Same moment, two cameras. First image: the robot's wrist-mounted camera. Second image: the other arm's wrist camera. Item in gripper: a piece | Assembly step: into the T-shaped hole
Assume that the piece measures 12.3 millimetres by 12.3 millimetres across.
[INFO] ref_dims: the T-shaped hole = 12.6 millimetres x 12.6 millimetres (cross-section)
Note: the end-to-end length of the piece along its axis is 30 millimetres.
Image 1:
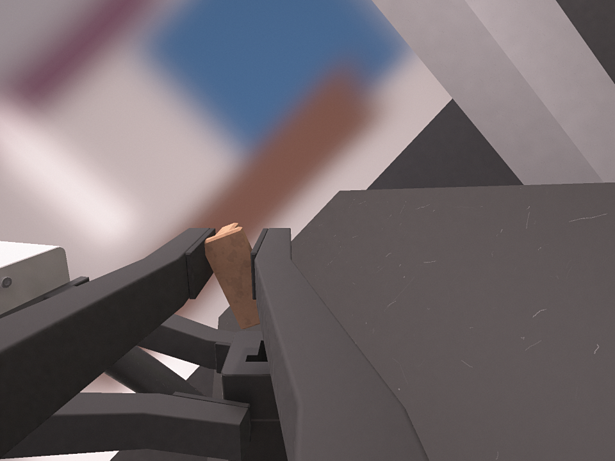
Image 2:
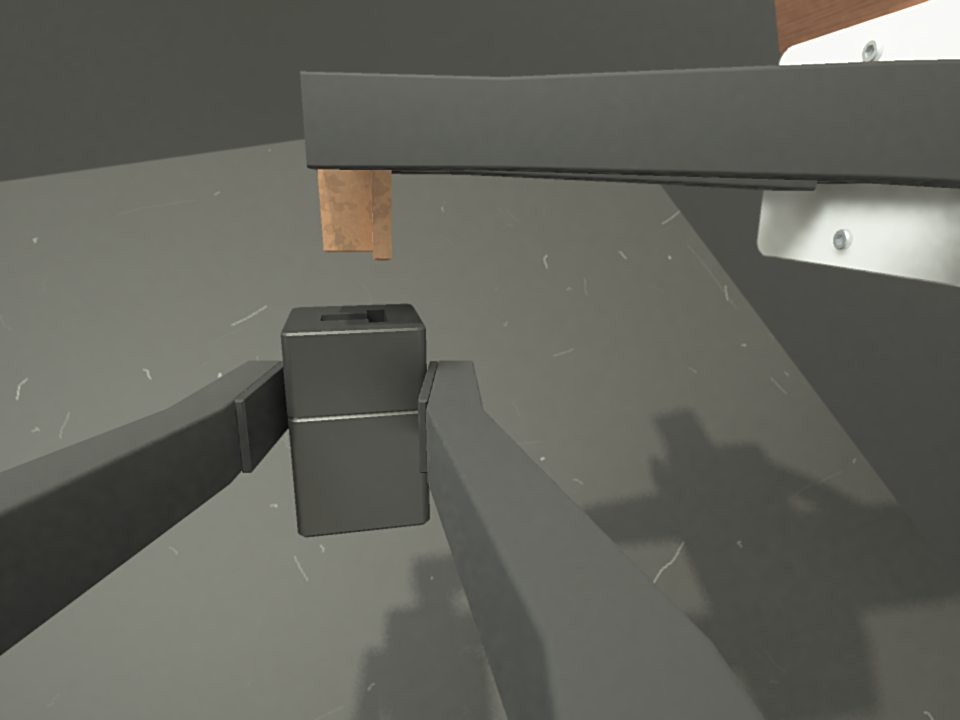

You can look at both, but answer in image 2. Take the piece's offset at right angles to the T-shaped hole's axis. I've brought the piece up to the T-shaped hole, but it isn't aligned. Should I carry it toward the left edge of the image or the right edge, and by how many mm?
The left edge, 1.4 mm
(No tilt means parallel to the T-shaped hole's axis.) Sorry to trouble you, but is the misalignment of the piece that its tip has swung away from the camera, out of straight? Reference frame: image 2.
Yes
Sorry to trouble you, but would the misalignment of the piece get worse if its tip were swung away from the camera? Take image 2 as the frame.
Yes
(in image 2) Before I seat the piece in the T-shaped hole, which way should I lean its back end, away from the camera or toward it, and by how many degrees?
Away from the camera, by 21 degrees.
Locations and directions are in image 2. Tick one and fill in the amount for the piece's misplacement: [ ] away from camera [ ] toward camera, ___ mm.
Toward camera, 0.7 mm
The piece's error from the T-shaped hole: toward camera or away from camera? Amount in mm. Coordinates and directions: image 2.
Toward camera, 0.7 mm.
